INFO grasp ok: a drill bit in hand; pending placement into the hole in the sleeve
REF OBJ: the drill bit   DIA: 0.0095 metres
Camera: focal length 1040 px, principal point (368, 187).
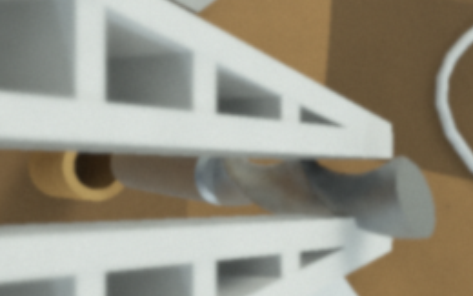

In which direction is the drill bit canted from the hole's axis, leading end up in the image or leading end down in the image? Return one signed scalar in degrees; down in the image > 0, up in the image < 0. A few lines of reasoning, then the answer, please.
Leading end at (133, 162)
50 mm back along its center line: (248, 177)
If it were straight, that would be at (252, 163)
The difference has a component of 14.4 px down in the image
At about 6.79 px/mm, that's 14.4 / 6.79 = 2.1 mm
Its tail end leans asin(2.1 / 50) = 2° that way, so its leading end points up in the image
Final answer: -2
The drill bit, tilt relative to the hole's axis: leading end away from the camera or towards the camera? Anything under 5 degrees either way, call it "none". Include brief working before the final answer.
Leading end at (133, 162)
50 mm back along its center line: (248, 177)
If it were straight, that would be at (252, 163)
The difference has a component of 4.0 px towards the camera
At about 6.15 px/mm, that's 4.0 / 6.15 = 0.7 mm
Its tail end leans asin(0.7 / 50) = 1° that way, so its leading end points away from the camera
Final answer: none
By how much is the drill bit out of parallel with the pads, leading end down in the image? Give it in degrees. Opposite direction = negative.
-4
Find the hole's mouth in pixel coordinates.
(97, 166)
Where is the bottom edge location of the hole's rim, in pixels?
(97, 190)
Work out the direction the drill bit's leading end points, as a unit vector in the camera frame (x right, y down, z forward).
[-0.53, -0.06, 0.85]
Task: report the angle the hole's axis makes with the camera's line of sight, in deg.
18
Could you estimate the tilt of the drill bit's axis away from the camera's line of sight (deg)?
19
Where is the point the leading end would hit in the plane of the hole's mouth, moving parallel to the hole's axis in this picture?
(94, 162)
